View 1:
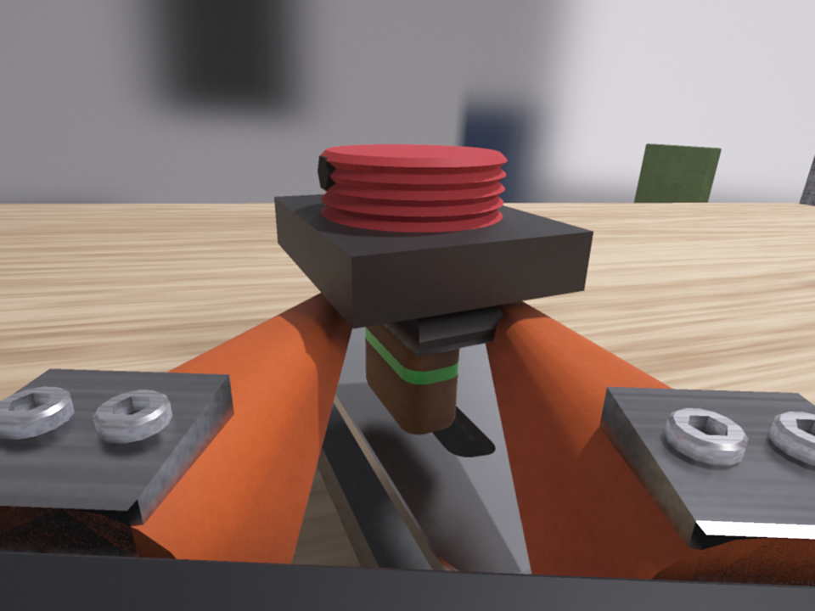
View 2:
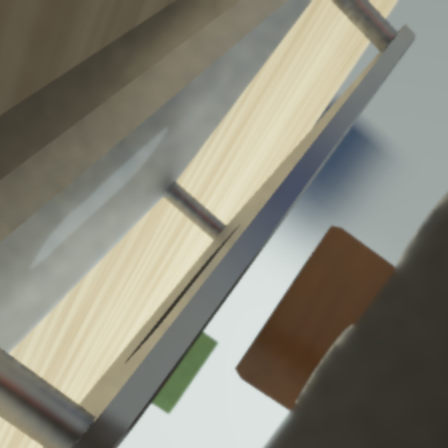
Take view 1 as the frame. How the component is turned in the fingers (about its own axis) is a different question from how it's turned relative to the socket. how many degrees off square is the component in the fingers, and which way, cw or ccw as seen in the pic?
26.8° ccw
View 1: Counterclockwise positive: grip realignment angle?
-26.8°
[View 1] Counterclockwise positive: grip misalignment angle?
+26.8°
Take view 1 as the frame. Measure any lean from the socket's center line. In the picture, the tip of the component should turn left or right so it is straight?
left
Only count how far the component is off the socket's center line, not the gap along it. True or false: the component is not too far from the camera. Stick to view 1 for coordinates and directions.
True
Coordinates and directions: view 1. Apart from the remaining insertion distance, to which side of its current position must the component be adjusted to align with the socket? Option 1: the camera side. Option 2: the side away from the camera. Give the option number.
2
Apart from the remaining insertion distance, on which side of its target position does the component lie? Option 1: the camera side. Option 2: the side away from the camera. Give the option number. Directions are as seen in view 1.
1
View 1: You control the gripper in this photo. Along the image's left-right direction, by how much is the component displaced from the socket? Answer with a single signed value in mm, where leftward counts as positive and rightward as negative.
+10.7 mm
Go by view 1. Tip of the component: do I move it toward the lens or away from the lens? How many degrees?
Toward the lens, 5.5°
